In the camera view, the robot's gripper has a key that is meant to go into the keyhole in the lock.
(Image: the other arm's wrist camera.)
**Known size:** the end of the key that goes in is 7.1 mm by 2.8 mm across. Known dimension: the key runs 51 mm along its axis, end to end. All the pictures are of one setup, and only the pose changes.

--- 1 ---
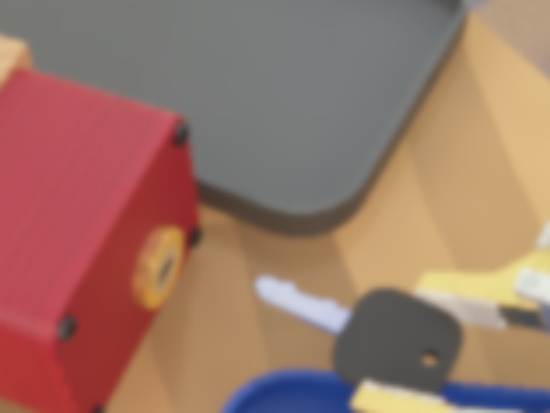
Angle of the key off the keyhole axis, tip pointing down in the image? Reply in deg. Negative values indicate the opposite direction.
-5
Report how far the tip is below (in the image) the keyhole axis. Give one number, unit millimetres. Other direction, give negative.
-4.2
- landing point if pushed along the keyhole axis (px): (165, 252)
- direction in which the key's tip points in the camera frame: [-0.87, -0.40, 0.29]

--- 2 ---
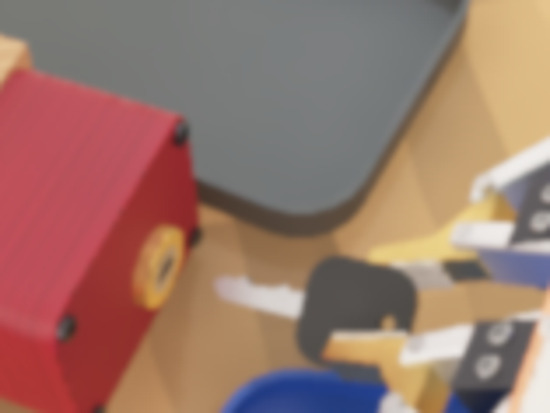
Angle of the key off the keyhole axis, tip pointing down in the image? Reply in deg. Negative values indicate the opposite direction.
5
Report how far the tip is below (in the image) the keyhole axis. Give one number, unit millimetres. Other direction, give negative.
-1.1
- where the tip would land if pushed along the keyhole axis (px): (165, 265)
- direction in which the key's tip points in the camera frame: [-0.89, -0.22, 0.41]

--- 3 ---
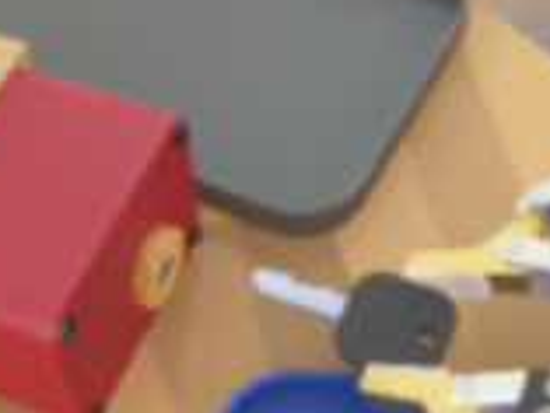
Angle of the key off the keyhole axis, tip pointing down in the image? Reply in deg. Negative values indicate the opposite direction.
-1
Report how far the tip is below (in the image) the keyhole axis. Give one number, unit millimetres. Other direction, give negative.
-5.5
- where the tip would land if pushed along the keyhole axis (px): (176, 250)
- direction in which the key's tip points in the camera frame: [-0.91, -0.34, 0.22]

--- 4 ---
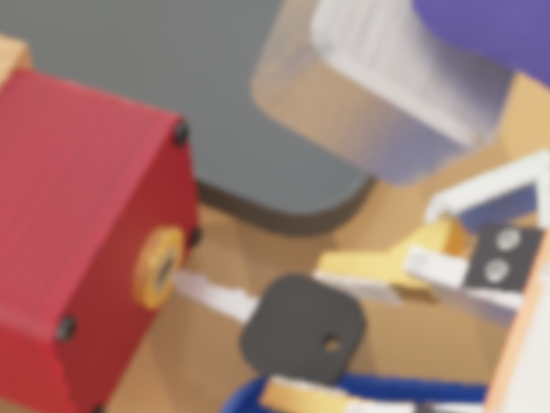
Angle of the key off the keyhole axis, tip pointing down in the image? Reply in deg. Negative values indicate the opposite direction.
-4
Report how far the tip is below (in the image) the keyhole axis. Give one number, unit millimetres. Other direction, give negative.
0.9
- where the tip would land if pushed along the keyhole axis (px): (166, 273)
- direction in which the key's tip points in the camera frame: [-0.85, -0.37, 0.38]
